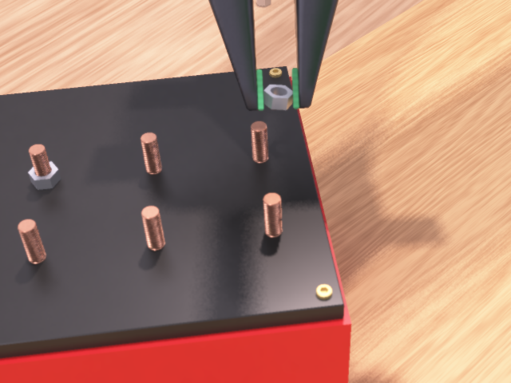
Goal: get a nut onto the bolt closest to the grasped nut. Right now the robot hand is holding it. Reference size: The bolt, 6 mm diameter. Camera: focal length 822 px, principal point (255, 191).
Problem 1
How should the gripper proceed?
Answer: Swing the nut's back end 10 deg left and 8 deg towards the camera, pivoting on its lower end. Move the nut 7.0 mm left and 4.0 mm towards the camera. Then guide it straight on.
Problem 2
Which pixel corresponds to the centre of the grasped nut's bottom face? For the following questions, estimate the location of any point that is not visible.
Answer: (277, 103)
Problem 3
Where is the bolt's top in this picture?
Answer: (258, 125)
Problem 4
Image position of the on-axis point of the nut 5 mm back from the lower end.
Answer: (279, 91)
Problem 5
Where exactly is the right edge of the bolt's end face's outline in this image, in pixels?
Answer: (266, 125)
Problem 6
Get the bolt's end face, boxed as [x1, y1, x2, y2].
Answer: [251, 120, 266, 130]
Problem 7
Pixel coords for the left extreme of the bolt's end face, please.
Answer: (250, 126)
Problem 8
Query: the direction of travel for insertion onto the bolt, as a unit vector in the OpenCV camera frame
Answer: [0.05, 0.73, 0.68]
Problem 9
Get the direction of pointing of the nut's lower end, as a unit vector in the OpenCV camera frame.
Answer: [-0.12, 0.81, 0.58]
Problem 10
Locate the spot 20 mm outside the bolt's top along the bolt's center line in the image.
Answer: (256, 81)
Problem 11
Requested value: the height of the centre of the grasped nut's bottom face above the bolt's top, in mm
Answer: 6.8 mm
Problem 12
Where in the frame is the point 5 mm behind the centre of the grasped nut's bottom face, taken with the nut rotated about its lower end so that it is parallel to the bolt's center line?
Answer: (276, 92)
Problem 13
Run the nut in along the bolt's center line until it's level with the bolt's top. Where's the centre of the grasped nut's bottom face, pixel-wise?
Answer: (277, 118)
